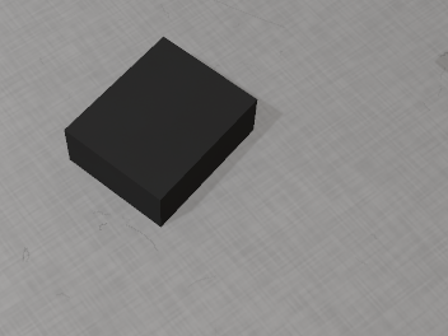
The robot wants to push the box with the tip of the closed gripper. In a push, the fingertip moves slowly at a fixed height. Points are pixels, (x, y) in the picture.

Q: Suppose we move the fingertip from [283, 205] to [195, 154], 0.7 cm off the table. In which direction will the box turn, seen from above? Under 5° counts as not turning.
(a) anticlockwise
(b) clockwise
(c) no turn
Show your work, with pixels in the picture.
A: In the picture, it goes mostly left.
The center of mass is at [162, 129]. Projected to the push's height, it's at [162, 135].
The push's line passes through the center of mass.
Pushing left, through the center of mass, slides it with almost no turn.
Answer: c
